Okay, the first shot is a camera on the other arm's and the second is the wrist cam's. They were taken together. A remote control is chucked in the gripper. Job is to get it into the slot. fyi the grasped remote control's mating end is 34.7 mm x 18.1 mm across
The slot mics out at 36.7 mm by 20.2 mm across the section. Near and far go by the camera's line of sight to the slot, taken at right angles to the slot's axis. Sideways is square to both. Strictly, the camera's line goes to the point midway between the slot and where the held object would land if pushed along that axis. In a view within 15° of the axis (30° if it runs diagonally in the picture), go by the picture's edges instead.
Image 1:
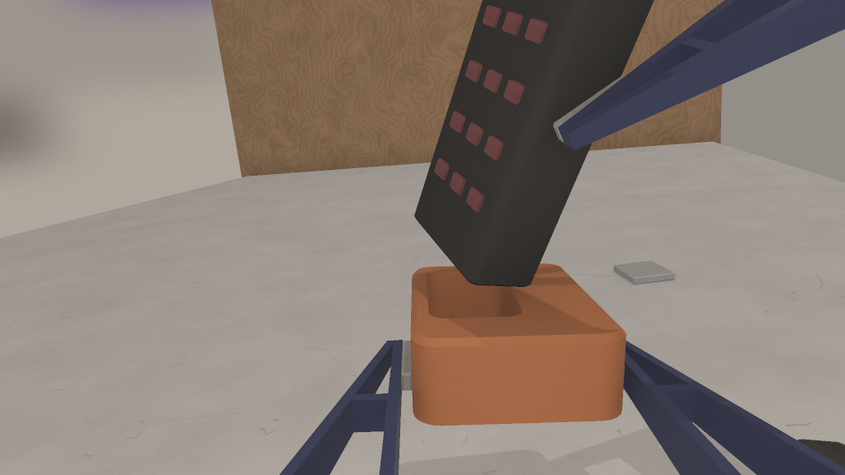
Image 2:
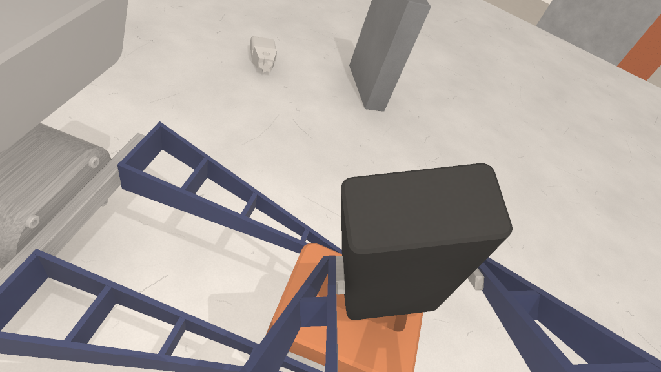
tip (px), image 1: (468, 249)
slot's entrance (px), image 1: (469, 291)
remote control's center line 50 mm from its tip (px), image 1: (542, 48)
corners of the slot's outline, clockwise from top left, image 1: (426, 271), (499, 269), (525, 316), (429, 318)
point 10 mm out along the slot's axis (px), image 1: (468, 250)
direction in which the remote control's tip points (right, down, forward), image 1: [-0.29, 0.87, 0.39]
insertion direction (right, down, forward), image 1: [0.03, 0.98, 0.21]
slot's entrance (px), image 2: (365, 293)
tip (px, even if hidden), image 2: (389, 291)
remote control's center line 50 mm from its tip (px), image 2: (406, 250)
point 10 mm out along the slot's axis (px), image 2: (374, 282)
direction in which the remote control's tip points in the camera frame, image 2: [0.03, 0.45, 0.89]
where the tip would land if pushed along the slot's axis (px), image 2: (381, 301)
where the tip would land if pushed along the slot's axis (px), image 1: (468, 282)
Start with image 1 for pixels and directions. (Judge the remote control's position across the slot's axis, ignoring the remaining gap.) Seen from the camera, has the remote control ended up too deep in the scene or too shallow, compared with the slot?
Too deep
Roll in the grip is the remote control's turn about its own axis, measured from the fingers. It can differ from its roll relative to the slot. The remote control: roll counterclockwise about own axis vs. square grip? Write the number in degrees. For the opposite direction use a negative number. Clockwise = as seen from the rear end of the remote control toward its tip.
+5
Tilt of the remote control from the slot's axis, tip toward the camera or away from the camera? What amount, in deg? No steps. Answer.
away, 11 degrees
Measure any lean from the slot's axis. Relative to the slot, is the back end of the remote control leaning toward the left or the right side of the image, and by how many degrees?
Toward the right side, 19 degrees
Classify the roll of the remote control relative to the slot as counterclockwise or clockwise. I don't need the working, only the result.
counterclockwise
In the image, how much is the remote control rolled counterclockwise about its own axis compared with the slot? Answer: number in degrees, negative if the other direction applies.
+25
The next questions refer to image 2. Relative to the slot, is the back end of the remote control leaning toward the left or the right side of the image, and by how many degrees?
Toward the left side, 5 degrees
